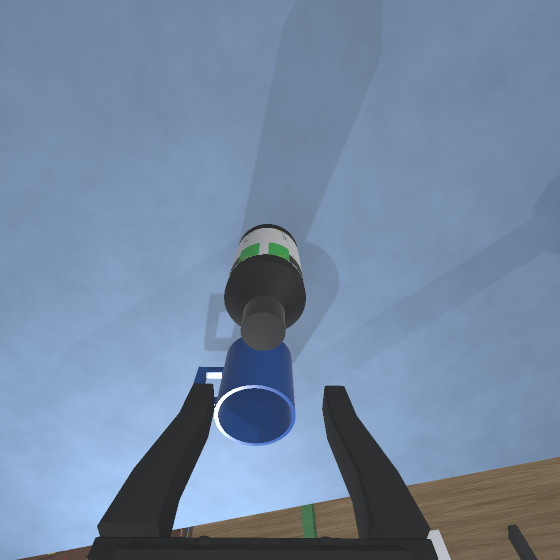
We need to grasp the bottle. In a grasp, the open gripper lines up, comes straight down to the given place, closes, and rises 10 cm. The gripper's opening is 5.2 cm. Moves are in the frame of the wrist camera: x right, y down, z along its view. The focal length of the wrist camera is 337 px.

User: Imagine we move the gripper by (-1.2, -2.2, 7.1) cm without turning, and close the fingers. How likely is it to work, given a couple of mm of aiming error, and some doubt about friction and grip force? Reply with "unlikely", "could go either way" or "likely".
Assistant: could go either way
